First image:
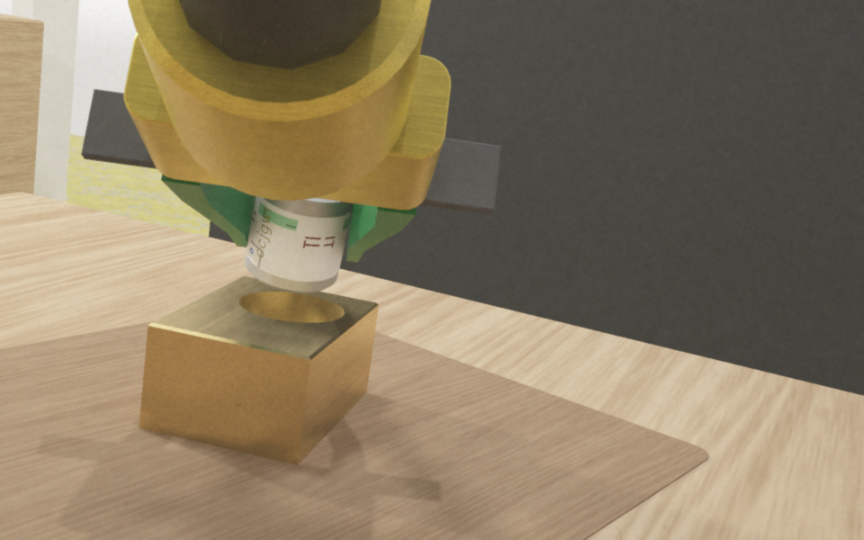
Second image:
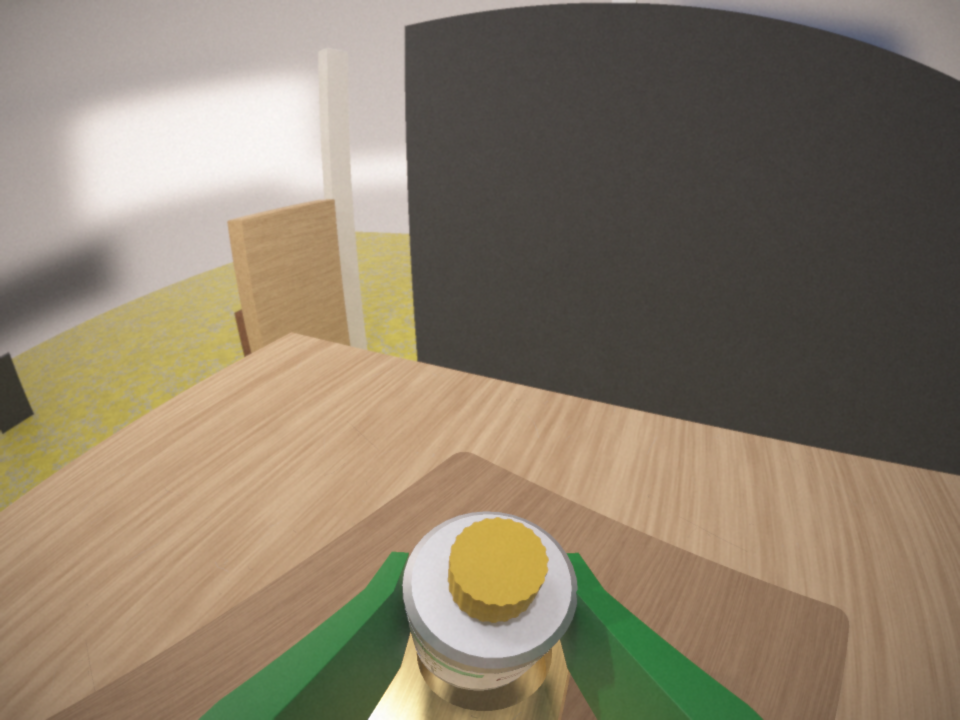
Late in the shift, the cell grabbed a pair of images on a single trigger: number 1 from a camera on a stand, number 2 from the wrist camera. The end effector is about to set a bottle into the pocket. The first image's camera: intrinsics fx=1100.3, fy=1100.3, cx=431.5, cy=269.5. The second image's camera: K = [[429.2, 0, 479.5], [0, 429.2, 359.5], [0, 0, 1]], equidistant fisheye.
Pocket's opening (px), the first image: (291, 306)
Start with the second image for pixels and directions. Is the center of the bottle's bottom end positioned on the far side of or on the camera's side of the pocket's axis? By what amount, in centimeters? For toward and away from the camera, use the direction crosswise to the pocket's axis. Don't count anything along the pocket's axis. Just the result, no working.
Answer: 0.04 cm to the far side
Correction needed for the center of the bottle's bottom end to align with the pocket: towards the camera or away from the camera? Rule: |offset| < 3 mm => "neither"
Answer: neither
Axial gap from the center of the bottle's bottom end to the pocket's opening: 1.43 cm
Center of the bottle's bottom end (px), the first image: (290, 272)
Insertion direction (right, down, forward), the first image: [-0.14, 0.96, 0.23]
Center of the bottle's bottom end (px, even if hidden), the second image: (477, 631)
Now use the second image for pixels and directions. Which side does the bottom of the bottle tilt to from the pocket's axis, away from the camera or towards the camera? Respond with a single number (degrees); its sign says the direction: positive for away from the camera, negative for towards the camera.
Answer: 12
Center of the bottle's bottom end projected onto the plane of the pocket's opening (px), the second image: (477, 649)
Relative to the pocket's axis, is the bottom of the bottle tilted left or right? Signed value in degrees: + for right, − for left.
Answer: -5
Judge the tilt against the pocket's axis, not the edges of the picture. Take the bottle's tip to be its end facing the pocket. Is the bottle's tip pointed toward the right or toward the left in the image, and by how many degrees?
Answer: Toward the left, 5°
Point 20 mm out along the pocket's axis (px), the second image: (484, 623)
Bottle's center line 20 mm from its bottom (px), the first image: (299, 229)
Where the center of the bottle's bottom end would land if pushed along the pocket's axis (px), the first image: (286, 305)
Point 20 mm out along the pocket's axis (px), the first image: (297, 260)
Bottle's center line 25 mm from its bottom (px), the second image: (484, 606)
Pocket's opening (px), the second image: (484, 650)
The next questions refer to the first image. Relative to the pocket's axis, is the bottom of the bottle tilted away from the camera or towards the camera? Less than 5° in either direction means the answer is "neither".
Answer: Away
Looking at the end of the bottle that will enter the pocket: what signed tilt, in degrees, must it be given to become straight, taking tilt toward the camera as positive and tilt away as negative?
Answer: 12°
